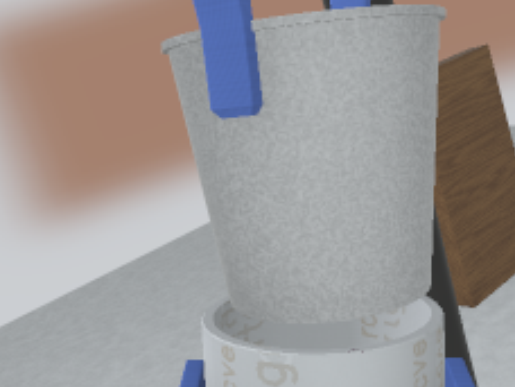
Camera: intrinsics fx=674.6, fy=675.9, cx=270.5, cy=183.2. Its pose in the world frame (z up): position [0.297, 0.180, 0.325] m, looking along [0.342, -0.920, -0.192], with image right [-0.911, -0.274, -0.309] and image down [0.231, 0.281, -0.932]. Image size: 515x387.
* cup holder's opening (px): (320, 310)
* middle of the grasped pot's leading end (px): (329, 288)
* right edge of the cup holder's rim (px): (430, 307)
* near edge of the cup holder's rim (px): (321, 349)
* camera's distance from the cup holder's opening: 17.7 cm
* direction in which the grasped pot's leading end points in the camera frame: [0.12, 0.99, 0.13]
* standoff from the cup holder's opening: 0.47 cm
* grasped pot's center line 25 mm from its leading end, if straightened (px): (325, 193)
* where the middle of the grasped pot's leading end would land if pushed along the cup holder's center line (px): (330, 306)
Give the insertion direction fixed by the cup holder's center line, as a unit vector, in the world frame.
[0.22, 0.16, -0.96]
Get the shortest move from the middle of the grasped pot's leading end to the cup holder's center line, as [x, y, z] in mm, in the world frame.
[1.4, 3.8, 1.0]
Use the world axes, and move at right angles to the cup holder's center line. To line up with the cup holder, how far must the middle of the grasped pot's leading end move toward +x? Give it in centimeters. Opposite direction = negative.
0.14
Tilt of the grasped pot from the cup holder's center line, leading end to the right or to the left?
right
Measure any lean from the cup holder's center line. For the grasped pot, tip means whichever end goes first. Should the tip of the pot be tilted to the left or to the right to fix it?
The tip should be tilted to the left.
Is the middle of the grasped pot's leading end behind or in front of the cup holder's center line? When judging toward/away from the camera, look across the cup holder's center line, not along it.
behind
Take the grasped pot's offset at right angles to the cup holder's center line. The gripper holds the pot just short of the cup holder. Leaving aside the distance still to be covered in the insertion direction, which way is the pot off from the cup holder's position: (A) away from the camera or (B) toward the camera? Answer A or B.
A
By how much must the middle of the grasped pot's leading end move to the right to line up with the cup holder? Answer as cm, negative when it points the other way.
-0.24
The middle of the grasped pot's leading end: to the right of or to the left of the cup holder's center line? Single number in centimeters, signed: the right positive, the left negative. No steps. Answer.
0.24
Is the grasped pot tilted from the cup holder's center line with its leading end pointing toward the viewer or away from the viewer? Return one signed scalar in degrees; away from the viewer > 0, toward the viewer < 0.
1.0
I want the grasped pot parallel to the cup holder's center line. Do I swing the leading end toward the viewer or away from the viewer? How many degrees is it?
1.0 degrees toward
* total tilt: 3.9 degrees
